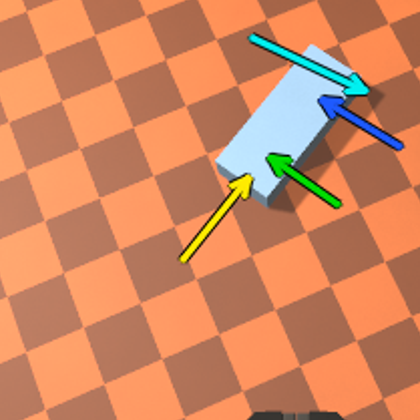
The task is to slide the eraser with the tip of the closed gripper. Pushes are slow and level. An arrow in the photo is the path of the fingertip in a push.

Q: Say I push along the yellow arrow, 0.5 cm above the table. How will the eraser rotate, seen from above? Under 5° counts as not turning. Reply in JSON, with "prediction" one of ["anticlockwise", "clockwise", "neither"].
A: {"prediction": "neither"}
